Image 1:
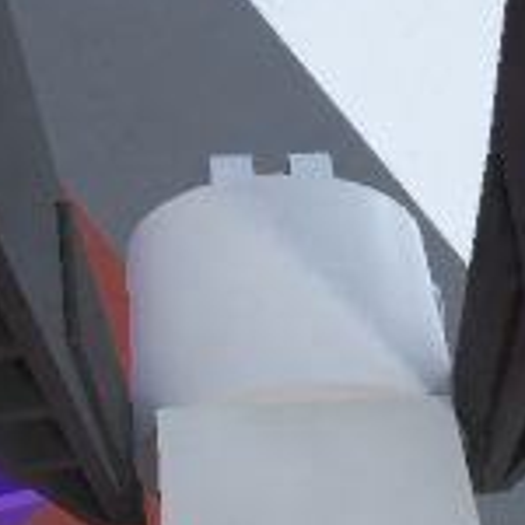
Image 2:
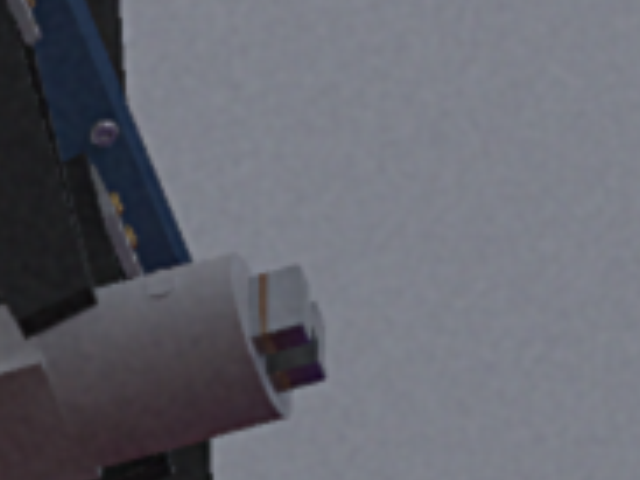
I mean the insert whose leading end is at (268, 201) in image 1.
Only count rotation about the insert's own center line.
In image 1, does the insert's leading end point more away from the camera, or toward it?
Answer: away
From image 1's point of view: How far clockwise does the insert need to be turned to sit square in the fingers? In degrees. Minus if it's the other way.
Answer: -5
